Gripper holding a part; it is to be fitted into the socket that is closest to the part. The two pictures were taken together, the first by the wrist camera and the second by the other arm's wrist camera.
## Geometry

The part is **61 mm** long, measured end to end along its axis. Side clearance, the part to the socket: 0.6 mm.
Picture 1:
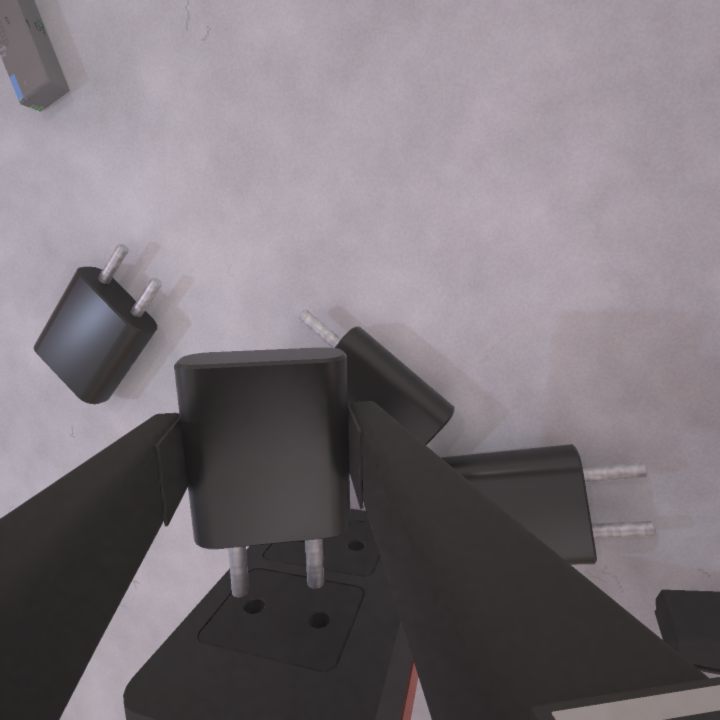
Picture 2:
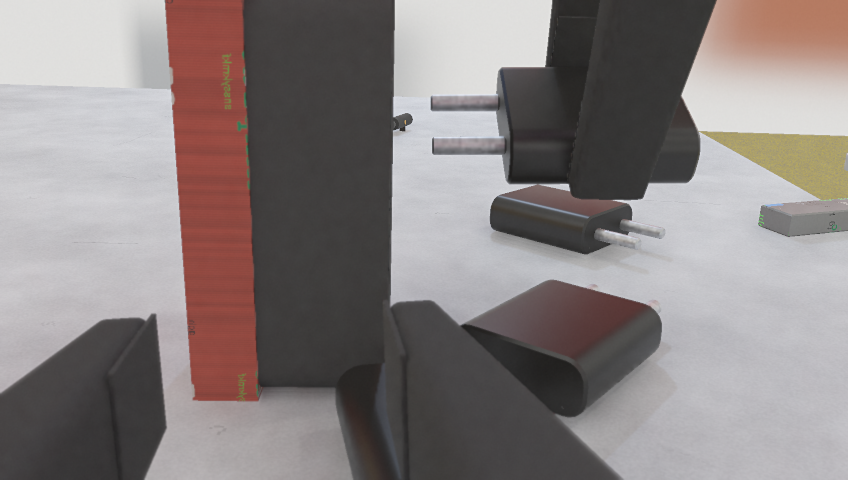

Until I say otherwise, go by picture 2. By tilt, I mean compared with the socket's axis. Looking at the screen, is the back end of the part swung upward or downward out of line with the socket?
upward
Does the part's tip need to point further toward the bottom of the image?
No
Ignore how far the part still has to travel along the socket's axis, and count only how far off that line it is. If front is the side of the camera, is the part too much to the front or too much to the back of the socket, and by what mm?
Too much to the front, 0.7 mm.
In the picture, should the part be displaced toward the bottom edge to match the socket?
Yes
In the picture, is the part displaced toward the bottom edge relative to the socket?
No
